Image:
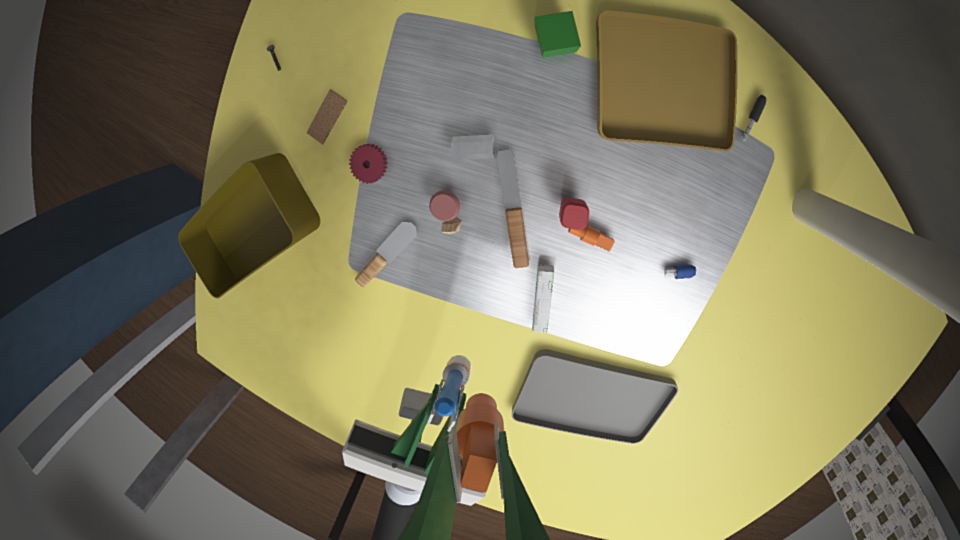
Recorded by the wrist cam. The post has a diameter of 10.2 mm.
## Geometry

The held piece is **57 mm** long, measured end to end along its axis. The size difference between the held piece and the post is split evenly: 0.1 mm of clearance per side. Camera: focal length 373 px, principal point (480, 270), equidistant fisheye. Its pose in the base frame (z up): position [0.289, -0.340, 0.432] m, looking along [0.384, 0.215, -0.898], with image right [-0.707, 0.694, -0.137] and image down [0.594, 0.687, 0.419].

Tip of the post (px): (444, 408)
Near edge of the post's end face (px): (445, 402)
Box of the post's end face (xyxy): [438, 402, 450, 414]
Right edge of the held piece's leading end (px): (496, 409)
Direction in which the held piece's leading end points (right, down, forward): [0.02, -0.07, 1.00]
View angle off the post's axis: 20.2°
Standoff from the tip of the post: 3 mm

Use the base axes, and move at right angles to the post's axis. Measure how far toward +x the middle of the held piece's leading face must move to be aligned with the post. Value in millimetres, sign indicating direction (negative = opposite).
14

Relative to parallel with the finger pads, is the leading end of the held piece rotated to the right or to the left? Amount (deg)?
Right, 0.6°

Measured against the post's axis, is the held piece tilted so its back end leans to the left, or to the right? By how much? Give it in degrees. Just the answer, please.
Right, 1.2°

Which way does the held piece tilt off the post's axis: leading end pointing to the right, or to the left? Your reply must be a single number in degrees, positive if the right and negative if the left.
-1.2

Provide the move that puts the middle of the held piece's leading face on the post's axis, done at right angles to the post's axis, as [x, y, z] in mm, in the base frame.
[14.2, -11.0, 3.1]

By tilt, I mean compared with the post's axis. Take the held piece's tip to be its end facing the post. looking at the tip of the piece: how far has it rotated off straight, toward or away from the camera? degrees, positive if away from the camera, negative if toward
-5.9°

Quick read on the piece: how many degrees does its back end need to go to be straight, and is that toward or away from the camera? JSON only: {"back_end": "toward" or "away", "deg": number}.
{"back_end": "toward", "deg": 5.9}

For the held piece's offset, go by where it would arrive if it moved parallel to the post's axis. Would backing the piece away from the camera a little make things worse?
No

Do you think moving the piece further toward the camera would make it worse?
Yes

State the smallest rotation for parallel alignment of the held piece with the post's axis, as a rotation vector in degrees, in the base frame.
[4, -4, 1]

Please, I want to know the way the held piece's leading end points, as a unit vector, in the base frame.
[0.33, 0.18, -0.93]
